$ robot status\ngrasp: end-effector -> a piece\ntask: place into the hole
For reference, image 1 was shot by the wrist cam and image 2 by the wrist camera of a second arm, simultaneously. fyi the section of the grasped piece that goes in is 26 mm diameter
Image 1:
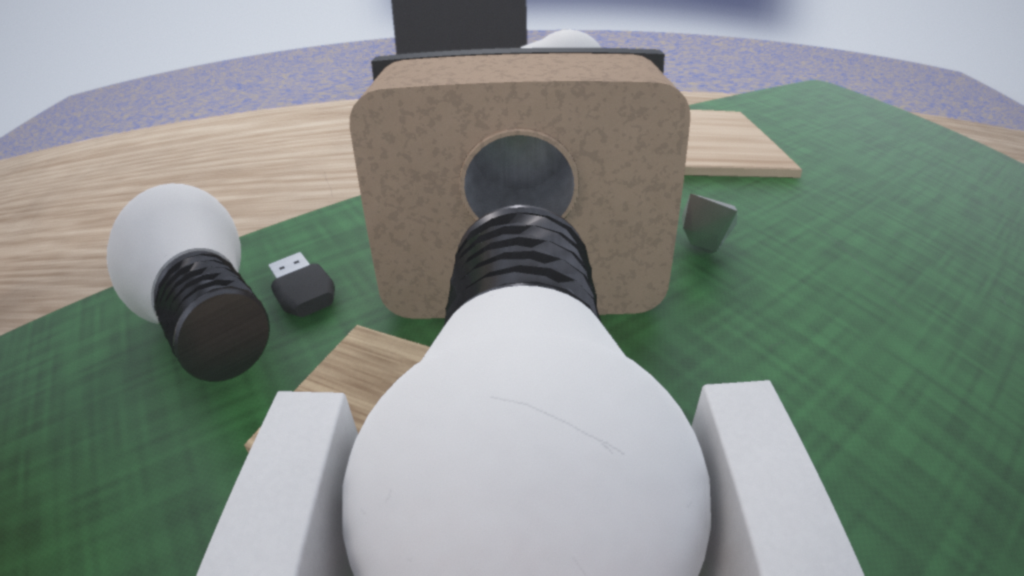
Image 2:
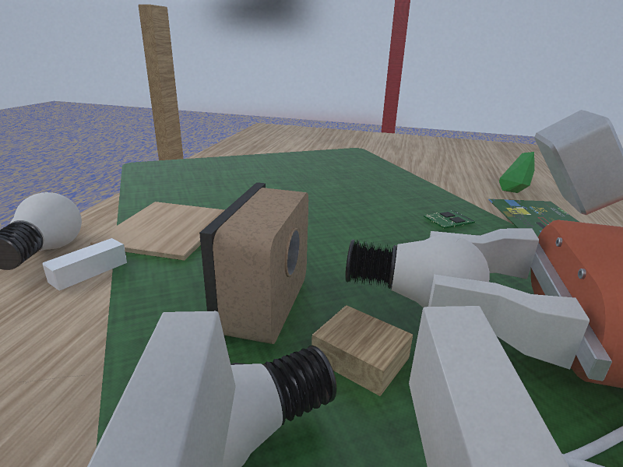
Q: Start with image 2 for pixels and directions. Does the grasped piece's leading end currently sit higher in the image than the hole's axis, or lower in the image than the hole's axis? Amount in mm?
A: 0 mm

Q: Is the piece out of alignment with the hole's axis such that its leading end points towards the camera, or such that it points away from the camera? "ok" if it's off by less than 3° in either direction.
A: ok

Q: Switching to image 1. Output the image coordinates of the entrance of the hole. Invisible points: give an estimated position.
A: (519, 186)

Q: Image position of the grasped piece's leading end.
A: (521, 261)

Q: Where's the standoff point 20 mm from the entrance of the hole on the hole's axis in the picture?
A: (520, 227)

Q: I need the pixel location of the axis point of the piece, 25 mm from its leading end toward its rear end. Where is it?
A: (523, 349)

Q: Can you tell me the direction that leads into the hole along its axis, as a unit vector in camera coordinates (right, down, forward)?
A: [0.00, -0.58, 0.81]

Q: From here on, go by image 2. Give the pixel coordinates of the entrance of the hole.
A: (293, 252)

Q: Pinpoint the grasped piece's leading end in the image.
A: (348, 260)

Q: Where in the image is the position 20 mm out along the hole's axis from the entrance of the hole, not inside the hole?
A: (326, 257)

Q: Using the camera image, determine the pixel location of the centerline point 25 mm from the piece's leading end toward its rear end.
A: (392, 266)

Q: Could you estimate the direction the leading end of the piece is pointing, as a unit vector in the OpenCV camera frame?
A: [-0.97, -0.13, 0.19]

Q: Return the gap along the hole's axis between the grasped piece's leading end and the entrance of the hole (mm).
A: 33

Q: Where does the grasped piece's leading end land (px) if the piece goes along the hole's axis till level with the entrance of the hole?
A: (293, 252)

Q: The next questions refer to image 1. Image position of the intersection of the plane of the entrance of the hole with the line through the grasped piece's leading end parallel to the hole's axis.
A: (519, 187)

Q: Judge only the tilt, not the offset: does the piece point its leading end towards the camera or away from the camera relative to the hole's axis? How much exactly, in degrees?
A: 0°
